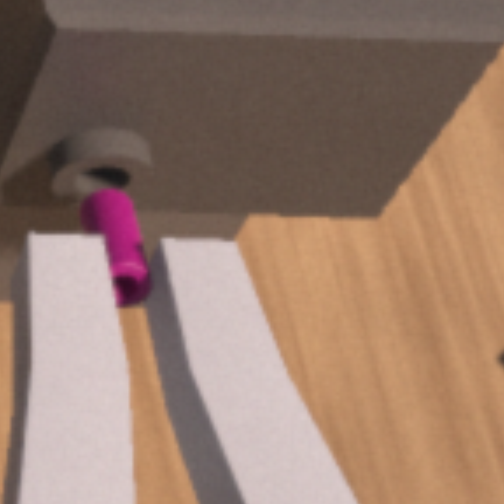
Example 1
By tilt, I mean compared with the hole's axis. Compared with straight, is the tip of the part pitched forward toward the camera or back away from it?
The tip is pitched back away from the camera.
